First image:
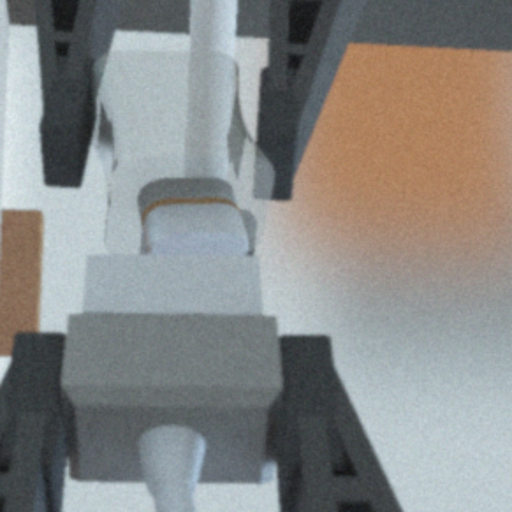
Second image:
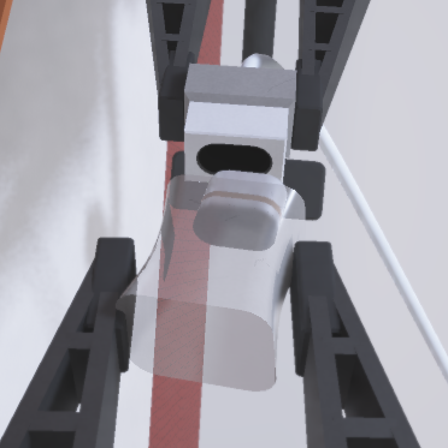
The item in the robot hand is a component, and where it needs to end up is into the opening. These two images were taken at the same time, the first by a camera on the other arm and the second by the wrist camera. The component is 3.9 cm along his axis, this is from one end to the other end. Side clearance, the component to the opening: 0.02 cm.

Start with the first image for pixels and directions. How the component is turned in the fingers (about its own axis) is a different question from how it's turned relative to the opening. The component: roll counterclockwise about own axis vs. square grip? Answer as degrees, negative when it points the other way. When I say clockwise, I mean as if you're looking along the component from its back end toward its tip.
6.0
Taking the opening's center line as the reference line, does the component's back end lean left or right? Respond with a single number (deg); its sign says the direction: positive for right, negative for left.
-9.2
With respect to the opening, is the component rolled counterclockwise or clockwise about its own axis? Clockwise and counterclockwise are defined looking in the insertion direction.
Counterclockwise
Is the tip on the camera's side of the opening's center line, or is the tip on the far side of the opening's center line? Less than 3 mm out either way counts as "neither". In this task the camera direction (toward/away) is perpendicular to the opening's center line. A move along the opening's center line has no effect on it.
Far side
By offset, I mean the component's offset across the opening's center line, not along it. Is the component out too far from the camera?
Yes
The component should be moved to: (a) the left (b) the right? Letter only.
a
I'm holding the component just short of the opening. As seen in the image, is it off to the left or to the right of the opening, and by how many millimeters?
To the right, 3.9 mm
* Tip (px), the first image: [199, 252]
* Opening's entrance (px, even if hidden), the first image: [172, 293]
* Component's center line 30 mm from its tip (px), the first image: [169, 133]
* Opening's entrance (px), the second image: [234, 161]
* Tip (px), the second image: [248, 187]
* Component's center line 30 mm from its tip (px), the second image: [210, 302]
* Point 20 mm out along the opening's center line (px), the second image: [226, 224]
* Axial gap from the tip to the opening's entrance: 19.2 mm
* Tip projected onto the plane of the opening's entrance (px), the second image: [254, 126]
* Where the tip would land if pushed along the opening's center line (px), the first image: [200, 345]
